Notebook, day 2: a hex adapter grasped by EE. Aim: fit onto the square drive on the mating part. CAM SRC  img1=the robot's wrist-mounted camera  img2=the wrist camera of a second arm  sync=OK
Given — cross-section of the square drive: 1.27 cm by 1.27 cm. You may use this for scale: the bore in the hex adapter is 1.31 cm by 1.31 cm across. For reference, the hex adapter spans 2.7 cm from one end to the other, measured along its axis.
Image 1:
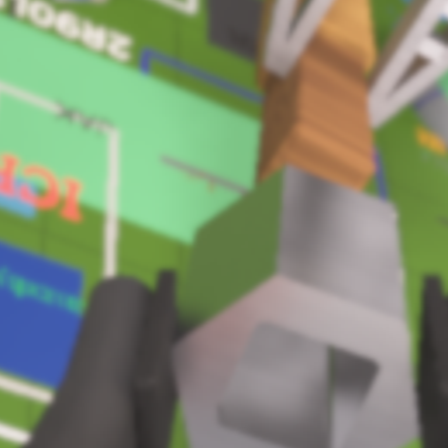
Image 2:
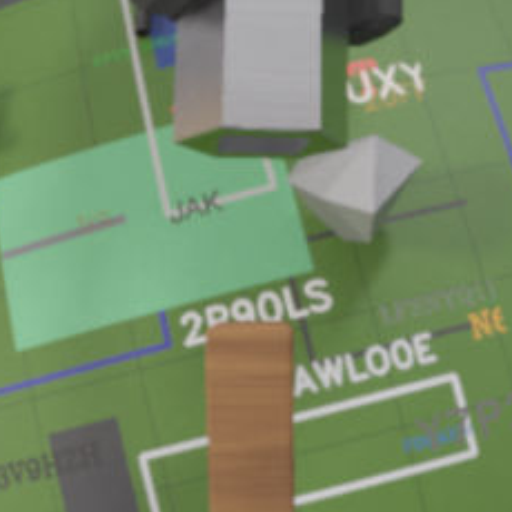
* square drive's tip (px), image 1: (313, 184)
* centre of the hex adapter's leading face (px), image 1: (302, 267)
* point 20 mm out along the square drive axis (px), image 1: (312, 251)
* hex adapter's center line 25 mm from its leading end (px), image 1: (296, 381)
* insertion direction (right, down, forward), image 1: [0.06, -0.38, 0.92]
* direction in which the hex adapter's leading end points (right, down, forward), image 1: [0.07, -0.37, 0.93]
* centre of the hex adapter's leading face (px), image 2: (261, 145)
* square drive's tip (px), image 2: (251, 322)
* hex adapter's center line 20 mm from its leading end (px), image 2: (264, 22)
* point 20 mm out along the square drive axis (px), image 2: (250, 190)
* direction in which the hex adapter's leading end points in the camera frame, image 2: [-0.01, 0.99, 0.12]
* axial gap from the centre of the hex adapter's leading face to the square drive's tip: 26.8 mm
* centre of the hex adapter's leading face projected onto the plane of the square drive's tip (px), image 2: (262, 322)
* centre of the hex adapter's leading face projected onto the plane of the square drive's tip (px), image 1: (304, 175)

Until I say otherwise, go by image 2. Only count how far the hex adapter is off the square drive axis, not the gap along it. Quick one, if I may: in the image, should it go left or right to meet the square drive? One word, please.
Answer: left

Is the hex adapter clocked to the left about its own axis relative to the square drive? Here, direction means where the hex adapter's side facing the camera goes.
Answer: no

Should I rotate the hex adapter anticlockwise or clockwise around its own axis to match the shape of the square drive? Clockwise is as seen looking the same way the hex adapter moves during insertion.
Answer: clockwise

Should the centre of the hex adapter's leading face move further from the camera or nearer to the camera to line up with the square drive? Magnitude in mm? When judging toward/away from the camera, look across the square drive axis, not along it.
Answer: further, 0.6 mm

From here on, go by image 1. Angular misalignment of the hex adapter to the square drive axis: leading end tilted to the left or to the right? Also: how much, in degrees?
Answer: right, 1 deg
